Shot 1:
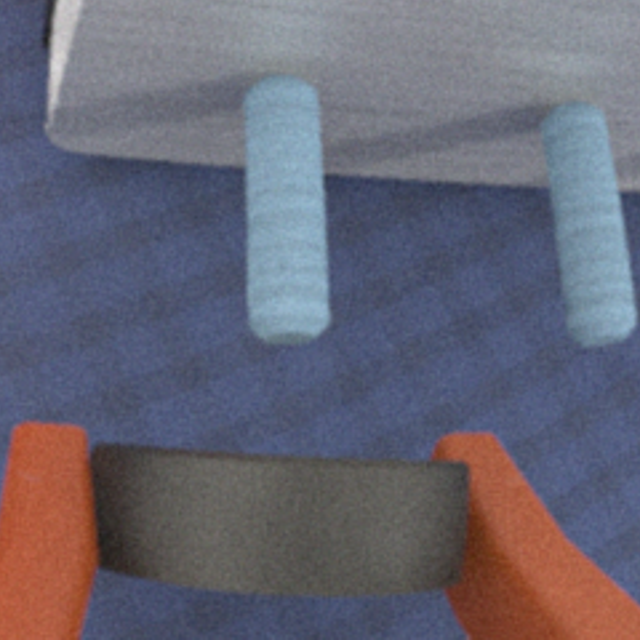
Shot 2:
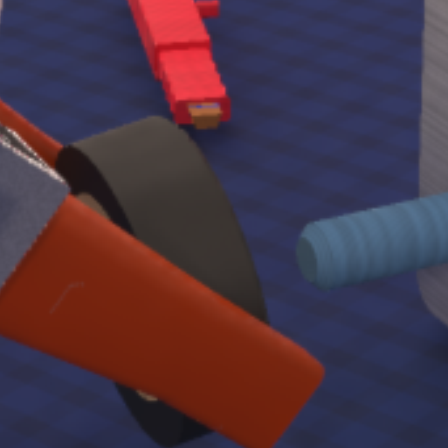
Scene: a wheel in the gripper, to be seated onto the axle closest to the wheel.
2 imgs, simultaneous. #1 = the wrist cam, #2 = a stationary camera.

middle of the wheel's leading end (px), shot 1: (281, 455)
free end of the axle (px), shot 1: (289, 338)
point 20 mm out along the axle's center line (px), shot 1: (289, 510)
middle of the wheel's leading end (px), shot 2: (207, 265)
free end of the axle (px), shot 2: (306, 259)
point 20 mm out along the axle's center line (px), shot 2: (169, 291)
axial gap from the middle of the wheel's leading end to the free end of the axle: 14 mm
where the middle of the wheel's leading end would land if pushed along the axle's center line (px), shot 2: (301, 243)
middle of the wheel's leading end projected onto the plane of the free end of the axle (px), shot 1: (281, 334)
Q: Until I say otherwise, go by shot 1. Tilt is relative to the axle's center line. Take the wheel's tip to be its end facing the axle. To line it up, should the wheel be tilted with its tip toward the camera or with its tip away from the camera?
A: Tilt it 8° with its tip away from the camera.
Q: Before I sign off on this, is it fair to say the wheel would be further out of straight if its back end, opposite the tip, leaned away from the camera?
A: Yes
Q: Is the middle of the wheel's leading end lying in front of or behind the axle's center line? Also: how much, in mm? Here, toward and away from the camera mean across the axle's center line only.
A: 2 mm in front
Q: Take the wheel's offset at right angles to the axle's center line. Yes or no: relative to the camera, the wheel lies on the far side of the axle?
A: No
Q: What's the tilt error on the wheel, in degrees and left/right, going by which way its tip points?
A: 5° right
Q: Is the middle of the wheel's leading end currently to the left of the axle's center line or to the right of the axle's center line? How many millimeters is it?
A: 1 mm left
